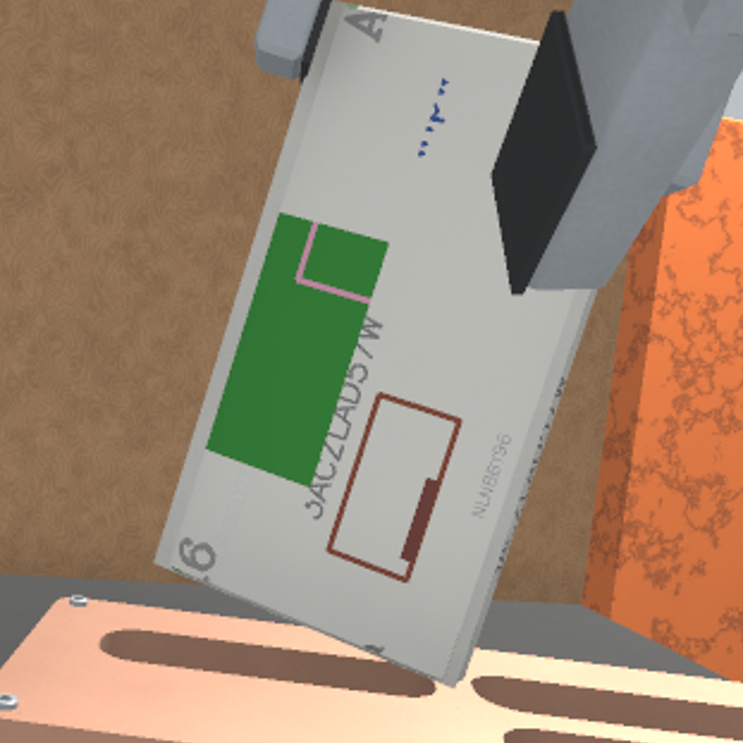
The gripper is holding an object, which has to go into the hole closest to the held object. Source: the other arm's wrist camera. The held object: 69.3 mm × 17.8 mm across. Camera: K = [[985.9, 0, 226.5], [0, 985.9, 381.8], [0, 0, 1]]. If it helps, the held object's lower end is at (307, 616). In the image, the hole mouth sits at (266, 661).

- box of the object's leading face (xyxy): [165, 557, 460, 682]
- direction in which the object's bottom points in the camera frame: [-0.30, 0.95, 0.08]
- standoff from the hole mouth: 11.2 mm
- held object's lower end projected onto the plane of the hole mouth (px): (301, 666)
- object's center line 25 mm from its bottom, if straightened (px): (321, 502)
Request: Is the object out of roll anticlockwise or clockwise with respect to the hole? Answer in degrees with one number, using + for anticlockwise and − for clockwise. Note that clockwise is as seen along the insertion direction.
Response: -17
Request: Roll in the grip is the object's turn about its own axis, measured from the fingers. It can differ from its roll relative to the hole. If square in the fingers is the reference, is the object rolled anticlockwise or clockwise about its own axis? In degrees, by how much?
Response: 17 degrees clockwise
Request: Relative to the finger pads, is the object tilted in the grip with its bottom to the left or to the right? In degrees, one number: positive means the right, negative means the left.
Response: 1
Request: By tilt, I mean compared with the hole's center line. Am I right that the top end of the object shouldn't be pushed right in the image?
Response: Yes
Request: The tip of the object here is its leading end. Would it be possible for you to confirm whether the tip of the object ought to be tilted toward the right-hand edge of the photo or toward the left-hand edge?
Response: It ought to be tilted toward the right-hand edge.
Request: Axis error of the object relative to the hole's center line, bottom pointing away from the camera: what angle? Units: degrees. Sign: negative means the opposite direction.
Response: 1
